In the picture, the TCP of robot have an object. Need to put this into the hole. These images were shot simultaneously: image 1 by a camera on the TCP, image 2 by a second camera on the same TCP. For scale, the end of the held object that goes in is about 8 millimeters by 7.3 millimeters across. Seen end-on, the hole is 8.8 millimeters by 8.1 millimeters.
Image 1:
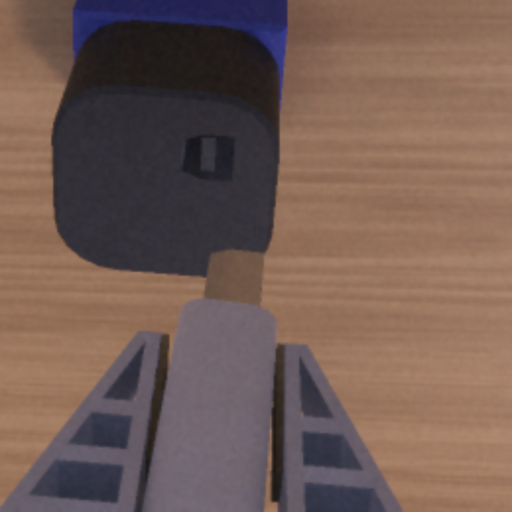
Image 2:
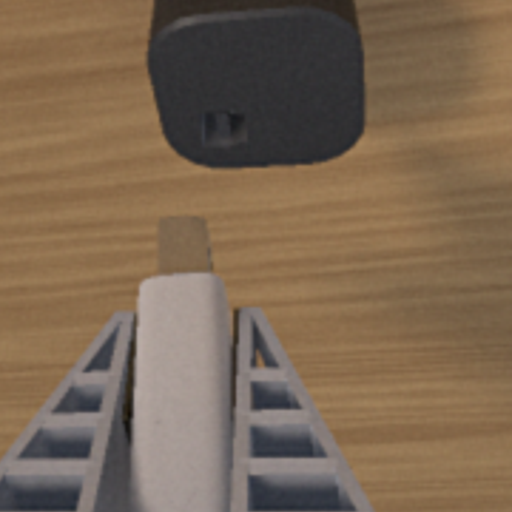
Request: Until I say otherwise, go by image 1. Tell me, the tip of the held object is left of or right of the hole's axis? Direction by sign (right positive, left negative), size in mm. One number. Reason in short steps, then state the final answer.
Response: Tip at (236, 270), hole at (207, 157)
Gap along the axis ≈ 21.9 mm
Pushed straight in, it lands at (242, 167)
Its miss has a component of 34.9 px right
Scale that way ≈ 6.35 px/mm
Offset = 34.9 / 6.35 = 5.5 mm
So: 5.5
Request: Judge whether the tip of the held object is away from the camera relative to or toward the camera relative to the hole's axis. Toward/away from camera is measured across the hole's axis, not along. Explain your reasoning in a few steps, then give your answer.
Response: Image 1: tip at (236, 270), hole at (207, 157)
Image 2: tip at (185, 230), hole at (223, 129)
Let g be the gap along the axis, d the offset away from image 1's camera, and s the offset to the right in image 1
s ≈ 5.5 mm
In image 1 it looks 14.6 mm out along the axis: 0.63 g + 0.78 d - 0.02 s = 14.6
In image 2 it looks 15.7 mm out along the axis: 0.74 g - 0.67 d + 0.08 s = 15.7
Solving: g = 21.8 mm, d = 1.3 mm
So: away
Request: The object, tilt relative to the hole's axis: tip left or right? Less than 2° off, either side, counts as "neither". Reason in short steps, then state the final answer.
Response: Tip at (236, 270)
30 mm back along its center line: (209, 474)
If it were straight, that would be at (224, 476)
The difference has a component of 15.3 px left
At about 9.18 px/mm, that's 15.3 / 9.18 = 1.7 mm
Its tail end leans asin(1.7 / 30) = 3° that way, so its tip points right
So: right
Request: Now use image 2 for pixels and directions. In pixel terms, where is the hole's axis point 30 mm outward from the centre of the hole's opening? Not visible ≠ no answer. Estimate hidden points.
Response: (220, 281)
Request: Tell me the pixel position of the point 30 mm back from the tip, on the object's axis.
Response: (186, 430)
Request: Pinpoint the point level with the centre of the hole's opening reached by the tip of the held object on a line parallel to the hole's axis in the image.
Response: (192, 125)
